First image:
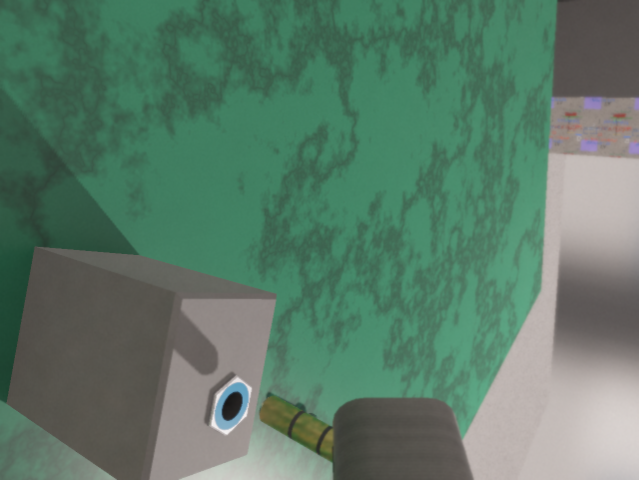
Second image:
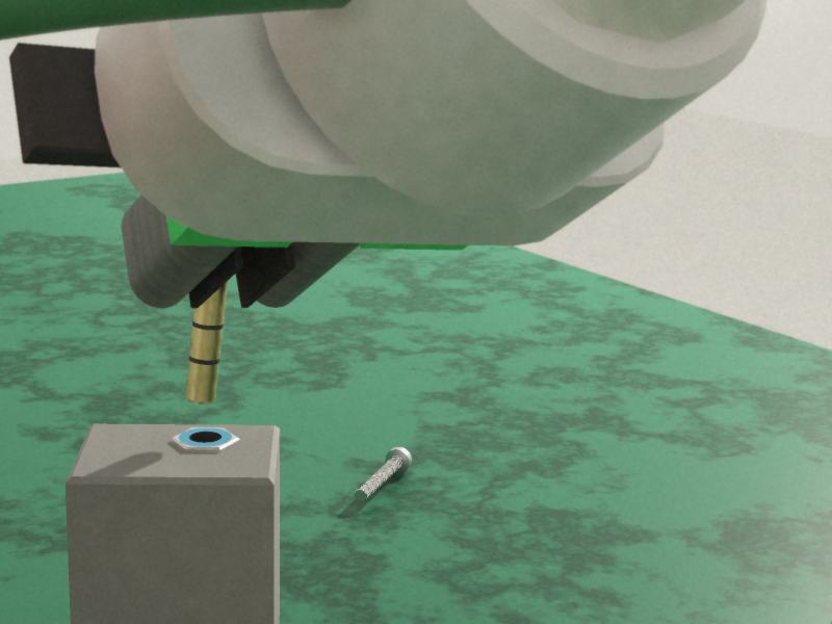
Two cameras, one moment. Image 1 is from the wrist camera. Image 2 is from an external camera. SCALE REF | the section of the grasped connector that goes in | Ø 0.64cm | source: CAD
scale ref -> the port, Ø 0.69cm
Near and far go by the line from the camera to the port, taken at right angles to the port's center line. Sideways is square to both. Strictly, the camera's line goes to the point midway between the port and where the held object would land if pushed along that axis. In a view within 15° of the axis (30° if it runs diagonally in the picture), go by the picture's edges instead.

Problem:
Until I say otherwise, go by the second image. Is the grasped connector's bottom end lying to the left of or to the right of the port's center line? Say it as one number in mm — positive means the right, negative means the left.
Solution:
-1.1

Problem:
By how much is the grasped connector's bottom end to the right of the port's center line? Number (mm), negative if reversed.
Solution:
-1.1

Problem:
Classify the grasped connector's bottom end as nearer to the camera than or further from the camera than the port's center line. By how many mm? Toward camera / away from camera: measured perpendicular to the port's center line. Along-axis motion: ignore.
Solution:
further, 3.8 mm

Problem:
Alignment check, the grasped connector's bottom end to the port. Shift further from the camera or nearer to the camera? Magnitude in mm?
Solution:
nearer, 3.8 mm

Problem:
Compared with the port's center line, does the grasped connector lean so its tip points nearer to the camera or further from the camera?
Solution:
nearer

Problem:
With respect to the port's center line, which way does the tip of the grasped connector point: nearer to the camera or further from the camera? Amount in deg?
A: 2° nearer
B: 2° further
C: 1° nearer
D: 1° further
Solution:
A

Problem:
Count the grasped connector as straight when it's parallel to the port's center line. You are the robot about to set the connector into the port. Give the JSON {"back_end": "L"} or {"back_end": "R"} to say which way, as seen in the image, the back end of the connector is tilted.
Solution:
{"back_end": "R"}

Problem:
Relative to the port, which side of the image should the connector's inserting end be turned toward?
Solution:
Right
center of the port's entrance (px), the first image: [232, 406]
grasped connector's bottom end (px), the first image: [265, 406]
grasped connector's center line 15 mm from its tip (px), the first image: [318, 436]
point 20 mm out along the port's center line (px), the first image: [301, 437]
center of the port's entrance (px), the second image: [205, 437]
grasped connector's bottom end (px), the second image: [199, 401]
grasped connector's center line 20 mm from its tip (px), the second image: [209, 310]
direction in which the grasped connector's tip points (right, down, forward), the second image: [-0.13, 0.97, 0.22]
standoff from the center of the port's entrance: 6.6 mm
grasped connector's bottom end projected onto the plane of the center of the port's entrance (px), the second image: [200, 430]
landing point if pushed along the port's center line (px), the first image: [244, 397]

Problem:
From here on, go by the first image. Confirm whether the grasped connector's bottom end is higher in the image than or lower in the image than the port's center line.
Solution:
higher

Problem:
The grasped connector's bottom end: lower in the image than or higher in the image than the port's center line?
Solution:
higher

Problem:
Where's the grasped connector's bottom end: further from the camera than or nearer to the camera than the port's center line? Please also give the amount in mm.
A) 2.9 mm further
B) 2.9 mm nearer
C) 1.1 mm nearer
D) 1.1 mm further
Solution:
A
